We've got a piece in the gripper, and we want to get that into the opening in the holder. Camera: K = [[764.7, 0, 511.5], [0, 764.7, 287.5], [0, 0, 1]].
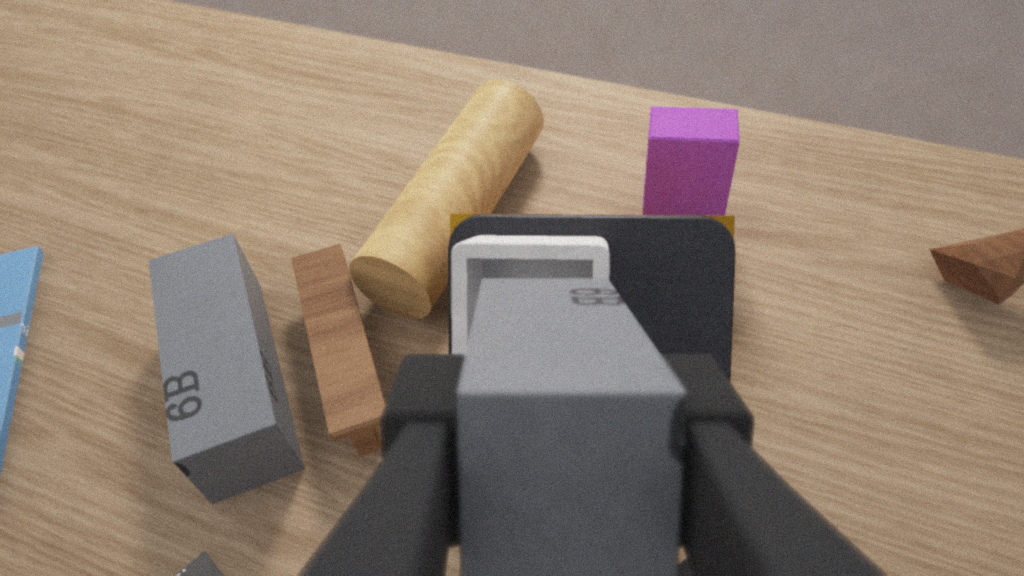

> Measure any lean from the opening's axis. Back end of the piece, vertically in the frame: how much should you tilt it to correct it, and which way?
4°, up

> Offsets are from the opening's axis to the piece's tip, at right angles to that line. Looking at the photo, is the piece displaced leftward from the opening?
No

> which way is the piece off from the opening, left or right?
right

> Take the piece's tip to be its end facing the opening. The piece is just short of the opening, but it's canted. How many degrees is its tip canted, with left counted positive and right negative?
+6°

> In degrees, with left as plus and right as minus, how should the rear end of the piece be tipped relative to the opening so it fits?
+6°

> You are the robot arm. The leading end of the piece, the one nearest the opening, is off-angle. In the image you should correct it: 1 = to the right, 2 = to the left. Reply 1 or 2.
1
